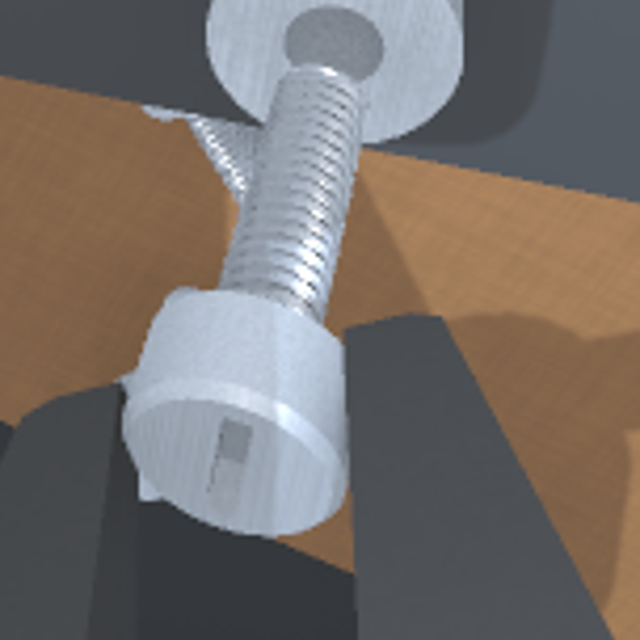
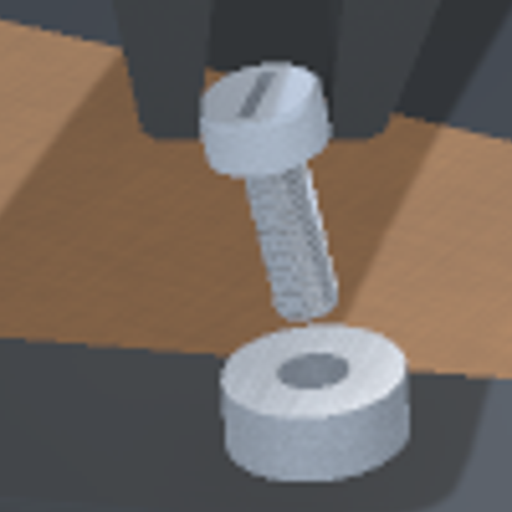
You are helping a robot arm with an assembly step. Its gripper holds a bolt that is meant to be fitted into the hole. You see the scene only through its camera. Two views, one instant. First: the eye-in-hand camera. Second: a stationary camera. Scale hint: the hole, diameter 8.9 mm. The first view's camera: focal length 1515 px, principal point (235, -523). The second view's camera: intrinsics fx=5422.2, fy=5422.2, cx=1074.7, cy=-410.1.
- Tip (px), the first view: (322, 98)
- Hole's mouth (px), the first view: (333, 46)
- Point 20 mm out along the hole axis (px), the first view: (318, 236)
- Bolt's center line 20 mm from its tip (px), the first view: (266, 320)
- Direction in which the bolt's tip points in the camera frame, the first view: [0.25, -0.43, 0.87]
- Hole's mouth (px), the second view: (313, 371)
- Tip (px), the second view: (308, 303)
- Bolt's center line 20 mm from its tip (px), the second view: (274, 166)
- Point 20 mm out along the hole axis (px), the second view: (304, 227)
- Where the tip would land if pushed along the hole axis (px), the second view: (312, 362)
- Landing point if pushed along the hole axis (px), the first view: (328, 27)
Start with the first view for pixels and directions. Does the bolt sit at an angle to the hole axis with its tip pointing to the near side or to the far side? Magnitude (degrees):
5° to the near side
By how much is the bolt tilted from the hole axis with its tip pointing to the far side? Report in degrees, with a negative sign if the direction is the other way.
-5
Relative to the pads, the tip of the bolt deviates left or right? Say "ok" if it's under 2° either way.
Right
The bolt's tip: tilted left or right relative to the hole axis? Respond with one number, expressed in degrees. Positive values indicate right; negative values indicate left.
7
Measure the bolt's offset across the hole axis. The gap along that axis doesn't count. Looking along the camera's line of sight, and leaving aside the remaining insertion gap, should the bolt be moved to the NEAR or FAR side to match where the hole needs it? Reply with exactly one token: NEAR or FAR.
FAR
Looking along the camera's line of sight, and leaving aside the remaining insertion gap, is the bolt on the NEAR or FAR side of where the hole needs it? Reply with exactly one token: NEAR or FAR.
NEAR
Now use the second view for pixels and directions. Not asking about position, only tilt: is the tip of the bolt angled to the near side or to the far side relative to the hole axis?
Far side
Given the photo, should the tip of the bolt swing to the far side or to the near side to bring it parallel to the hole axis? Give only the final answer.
Near side
